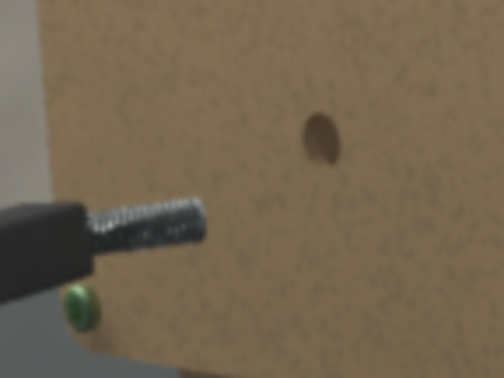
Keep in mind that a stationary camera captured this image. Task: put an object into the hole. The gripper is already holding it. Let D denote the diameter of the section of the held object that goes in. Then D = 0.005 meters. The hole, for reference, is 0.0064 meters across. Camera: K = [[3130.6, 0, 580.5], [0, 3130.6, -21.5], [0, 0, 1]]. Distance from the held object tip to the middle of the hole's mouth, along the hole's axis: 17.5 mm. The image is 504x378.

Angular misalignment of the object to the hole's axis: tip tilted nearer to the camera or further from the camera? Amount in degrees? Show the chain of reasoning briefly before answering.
If it were straight, the object would be seen about 53° from end-on
It's seen about 73° from end-on
Its back end leans 73 - 53 = 20° further from the camera, so its tip points nearer to the camera
So: nearer, 20 degrees
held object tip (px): [200, 220]
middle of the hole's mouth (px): [321, 141]
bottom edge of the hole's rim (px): [327, 170]
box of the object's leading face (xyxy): [193, 198, 207, 243]
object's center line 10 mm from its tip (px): [108, 232]
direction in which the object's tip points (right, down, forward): [0.91, -0.09, 0.41]
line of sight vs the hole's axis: 51 degrees
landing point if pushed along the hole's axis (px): [326, 194]
